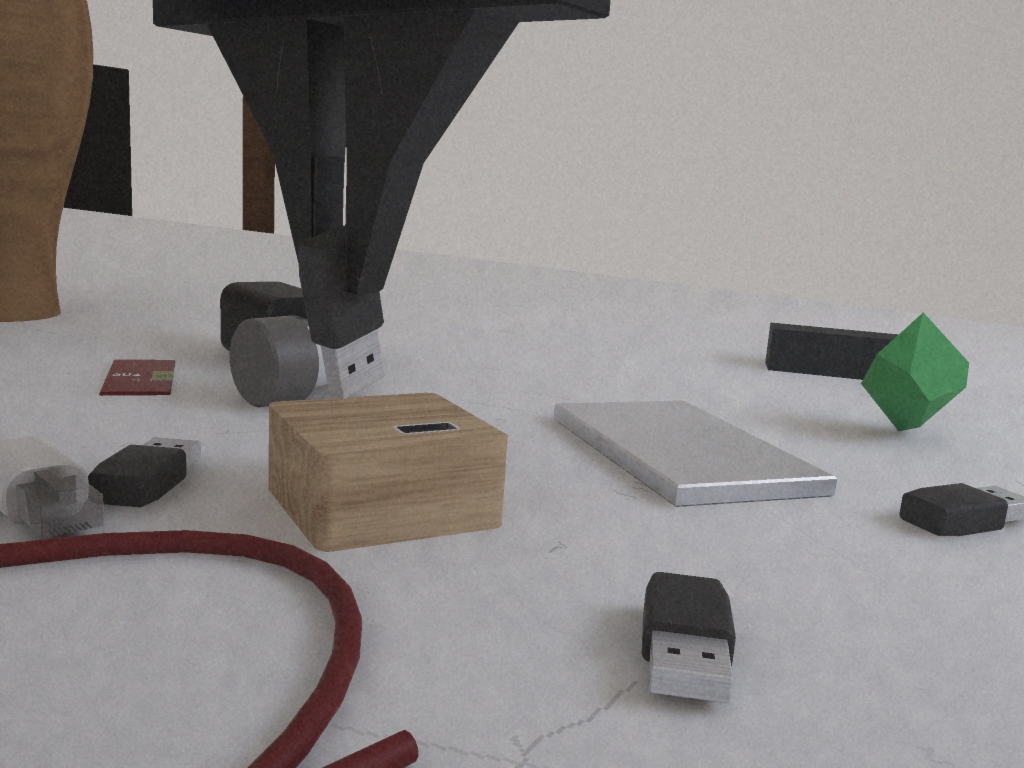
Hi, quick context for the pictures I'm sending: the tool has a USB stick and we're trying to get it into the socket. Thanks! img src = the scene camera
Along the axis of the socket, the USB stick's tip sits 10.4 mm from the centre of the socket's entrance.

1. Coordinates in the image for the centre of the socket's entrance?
[426, 428]
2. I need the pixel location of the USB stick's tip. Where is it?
[357, 385]
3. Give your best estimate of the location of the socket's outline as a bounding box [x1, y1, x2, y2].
[395, 422, 457, 433]
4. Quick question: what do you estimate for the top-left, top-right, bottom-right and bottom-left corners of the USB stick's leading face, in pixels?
[329, 395], [370, 371], [385, 376], [344, 400]
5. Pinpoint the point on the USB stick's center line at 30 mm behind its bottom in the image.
[334, 249]
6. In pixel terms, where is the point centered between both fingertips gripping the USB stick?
[342, 288]
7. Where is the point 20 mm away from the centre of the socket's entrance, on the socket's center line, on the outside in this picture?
[431, 338]
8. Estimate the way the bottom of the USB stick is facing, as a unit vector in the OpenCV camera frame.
[0.07, 0.88, 0.46]
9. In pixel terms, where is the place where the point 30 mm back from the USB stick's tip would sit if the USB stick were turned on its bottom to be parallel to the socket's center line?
[361, 241]
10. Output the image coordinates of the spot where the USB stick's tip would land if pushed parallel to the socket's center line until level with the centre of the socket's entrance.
[356, 433]
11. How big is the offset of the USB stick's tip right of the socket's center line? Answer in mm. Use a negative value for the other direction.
-15.1
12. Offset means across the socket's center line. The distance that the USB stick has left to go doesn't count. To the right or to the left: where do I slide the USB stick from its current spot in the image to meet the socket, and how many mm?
To the right, 15.1 mm
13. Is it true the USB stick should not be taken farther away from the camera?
No
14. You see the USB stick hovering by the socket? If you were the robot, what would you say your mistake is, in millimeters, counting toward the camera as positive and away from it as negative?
+6.2 mm
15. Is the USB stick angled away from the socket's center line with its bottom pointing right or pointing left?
Right
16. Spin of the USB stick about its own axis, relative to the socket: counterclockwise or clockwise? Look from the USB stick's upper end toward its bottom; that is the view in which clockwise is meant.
Counterclockwise
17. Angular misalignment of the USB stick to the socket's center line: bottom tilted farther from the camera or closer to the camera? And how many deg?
Farther, 14°
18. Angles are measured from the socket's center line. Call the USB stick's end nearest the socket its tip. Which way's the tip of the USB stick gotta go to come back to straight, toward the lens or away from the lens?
Toward
